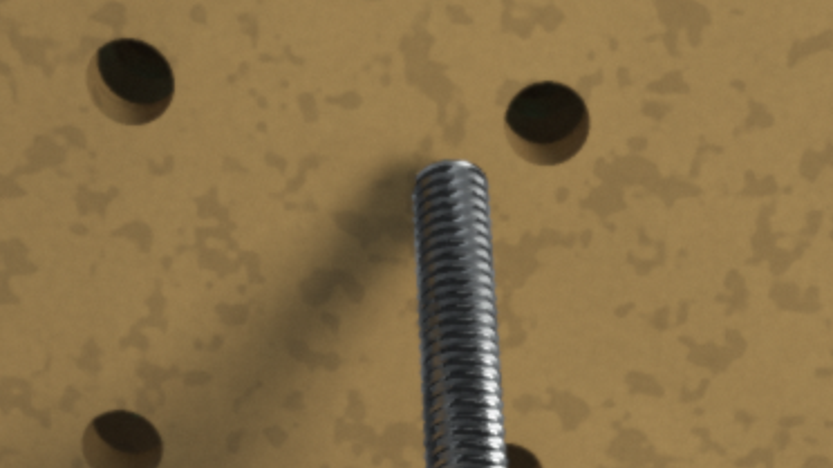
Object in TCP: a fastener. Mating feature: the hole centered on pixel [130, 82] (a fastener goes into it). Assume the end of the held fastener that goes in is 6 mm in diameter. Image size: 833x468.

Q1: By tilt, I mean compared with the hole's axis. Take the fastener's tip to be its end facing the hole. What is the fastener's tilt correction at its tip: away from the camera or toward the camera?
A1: The tip needs 31° away from the camera.
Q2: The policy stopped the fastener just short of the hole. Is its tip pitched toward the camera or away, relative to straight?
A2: Its tip is pitched toward the camera.
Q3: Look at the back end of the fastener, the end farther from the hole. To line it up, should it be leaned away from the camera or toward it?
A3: Toward it
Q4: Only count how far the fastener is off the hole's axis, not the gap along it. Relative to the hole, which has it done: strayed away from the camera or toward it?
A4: away
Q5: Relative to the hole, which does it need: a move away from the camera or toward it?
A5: toward
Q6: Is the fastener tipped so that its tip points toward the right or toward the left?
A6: Its tip points toward the left.
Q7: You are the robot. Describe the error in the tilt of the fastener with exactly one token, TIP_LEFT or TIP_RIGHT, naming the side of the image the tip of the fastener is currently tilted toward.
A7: TIP_LEFT
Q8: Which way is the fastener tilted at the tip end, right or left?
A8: Left
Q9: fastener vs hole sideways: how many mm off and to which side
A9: 25.2 mm, right
